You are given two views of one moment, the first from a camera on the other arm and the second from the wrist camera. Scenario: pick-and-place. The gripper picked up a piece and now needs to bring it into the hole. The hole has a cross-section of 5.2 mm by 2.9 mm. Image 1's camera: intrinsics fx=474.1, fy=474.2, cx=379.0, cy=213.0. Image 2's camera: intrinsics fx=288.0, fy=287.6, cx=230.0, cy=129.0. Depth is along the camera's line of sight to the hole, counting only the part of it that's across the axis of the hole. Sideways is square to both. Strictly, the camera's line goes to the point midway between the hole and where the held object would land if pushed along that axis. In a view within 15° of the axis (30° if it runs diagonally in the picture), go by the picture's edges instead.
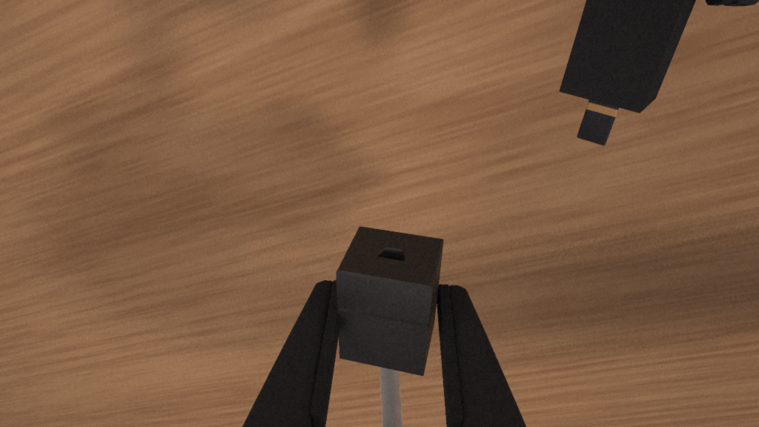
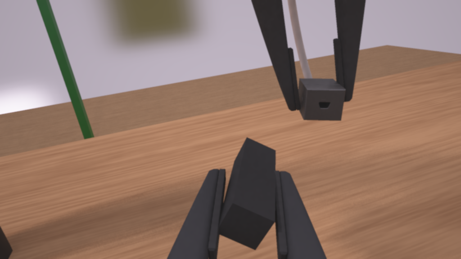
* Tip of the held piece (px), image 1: (592, 139)
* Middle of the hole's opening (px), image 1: (392, 253)
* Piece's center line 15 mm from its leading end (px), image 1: (624, 49)
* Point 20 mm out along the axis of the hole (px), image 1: (396, 157)
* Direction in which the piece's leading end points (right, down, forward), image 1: [-0.10, 0.85, 0.51]
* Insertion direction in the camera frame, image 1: [-0.02, 0.84, 0.54]
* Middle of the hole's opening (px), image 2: (324, 105)
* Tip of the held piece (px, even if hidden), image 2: (255, 146)
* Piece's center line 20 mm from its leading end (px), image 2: (252, 173)
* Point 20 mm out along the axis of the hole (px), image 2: (335, 120)
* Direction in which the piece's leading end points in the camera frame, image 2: [0.15, -0.42, 0.90]
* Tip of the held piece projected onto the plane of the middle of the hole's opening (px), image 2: (255, 126)
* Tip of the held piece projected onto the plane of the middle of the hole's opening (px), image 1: (562, 245)

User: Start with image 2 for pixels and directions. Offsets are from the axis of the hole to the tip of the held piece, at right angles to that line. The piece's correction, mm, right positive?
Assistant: 34 mm

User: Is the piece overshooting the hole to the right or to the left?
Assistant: left

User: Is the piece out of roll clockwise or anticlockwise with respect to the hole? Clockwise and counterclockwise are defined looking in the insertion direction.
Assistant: Clockwise

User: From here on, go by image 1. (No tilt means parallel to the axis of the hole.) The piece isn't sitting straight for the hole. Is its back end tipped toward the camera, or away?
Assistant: Away
